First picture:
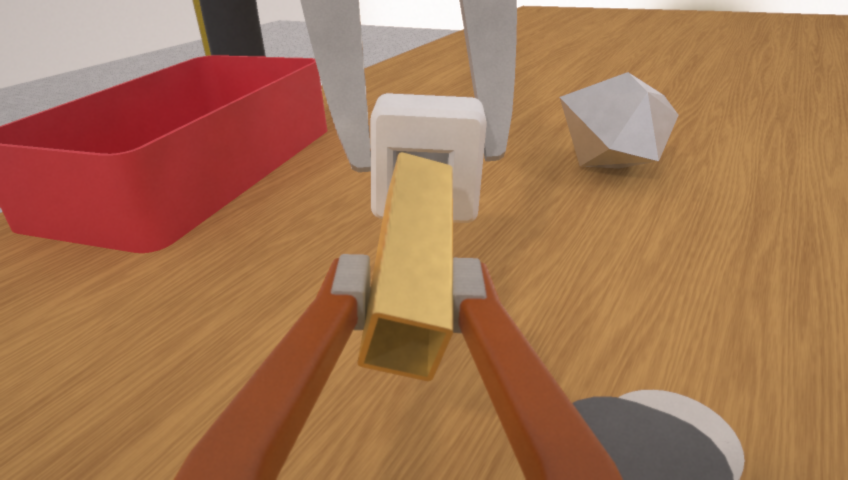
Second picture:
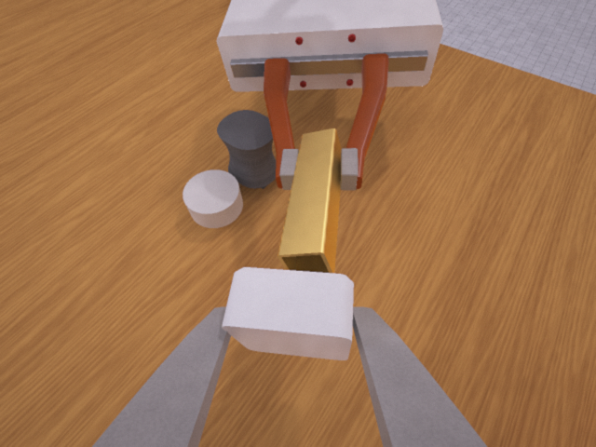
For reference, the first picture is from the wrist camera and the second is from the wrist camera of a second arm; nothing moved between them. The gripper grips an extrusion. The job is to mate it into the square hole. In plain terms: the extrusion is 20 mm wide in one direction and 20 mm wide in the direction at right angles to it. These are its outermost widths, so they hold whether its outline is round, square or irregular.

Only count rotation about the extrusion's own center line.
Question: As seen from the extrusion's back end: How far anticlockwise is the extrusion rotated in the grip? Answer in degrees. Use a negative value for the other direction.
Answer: -13
